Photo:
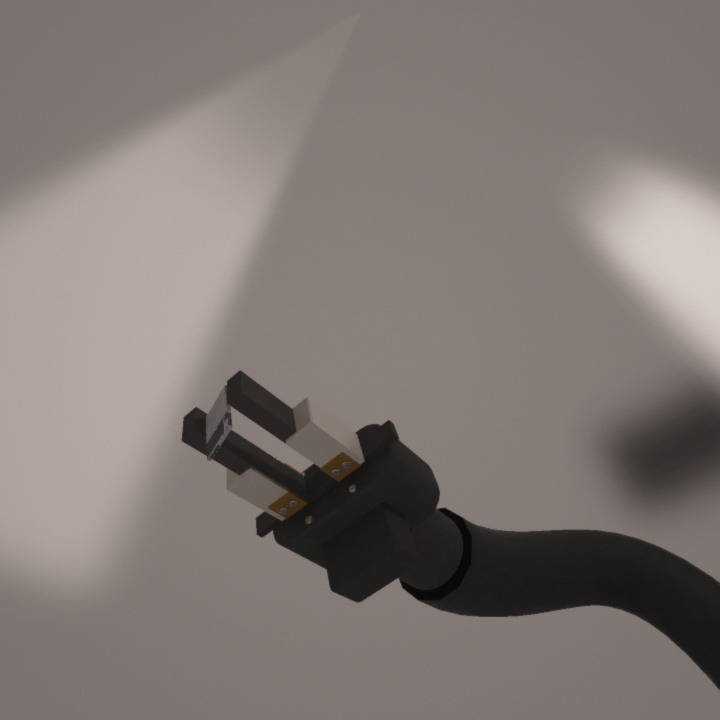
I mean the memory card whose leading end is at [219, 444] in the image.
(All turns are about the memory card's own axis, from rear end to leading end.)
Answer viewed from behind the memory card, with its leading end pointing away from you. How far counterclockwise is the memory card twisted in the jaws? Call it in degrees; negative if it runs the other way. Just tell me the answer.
-18
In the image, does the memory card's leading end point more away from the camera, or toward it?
Toward
